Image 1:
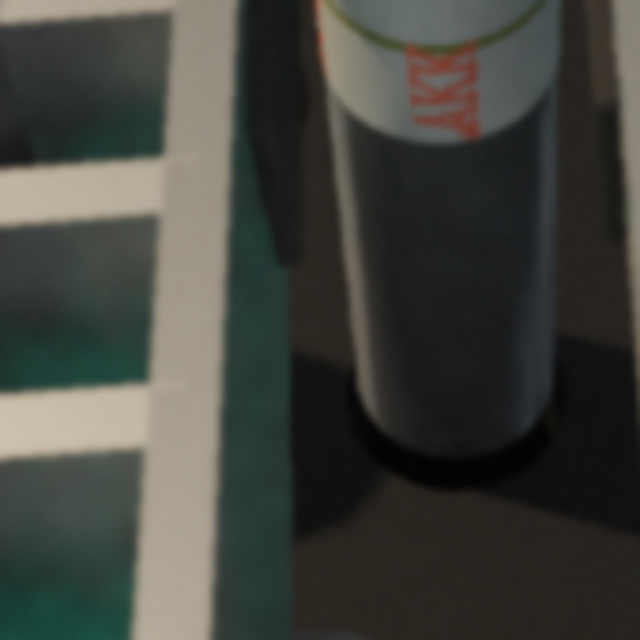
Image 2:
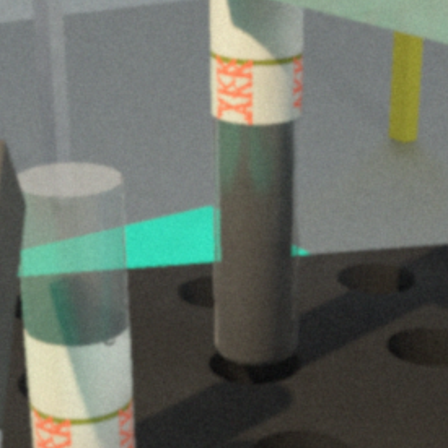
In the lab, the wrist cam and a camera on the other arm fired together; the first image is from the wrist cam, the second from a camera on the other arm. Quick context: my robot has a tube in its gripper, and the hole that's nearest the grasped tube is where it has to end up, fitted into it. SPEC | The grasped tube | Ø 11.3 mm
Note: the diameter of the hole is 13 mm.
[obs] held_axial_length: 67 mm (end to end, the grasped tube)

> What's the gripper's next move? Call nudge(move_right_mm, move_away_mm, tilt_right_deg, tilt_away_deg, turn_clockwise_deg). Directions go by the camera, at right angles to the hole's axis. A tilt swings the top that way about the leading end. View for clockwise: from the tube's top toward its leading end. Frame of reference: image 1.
nudge(0.0, 0.2, 0, 0, 0)
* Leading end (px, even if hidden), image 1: (456, 376)
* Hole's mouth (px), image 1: (457, 392)
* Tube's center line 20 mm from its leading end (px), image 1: (447, 193)
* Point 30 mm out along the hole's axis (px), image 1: (444, 109)
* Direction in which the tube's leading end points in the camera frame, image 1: [0.00, 0.55, 0.83]
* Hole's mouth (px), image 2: (254, 363)
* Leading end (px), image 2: (256, 348)
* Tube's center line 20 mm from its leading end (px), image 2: (256, 212)
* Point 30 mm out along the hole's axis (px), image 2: (255, 156)
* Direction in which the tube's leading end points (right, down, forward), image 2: [-0.02, 0.90, 0.43]
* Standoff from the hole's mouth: 2.3 mm
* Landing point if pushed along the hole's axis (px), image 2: (256, 363)
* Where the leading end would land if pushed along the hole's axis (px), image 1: (457, 395)
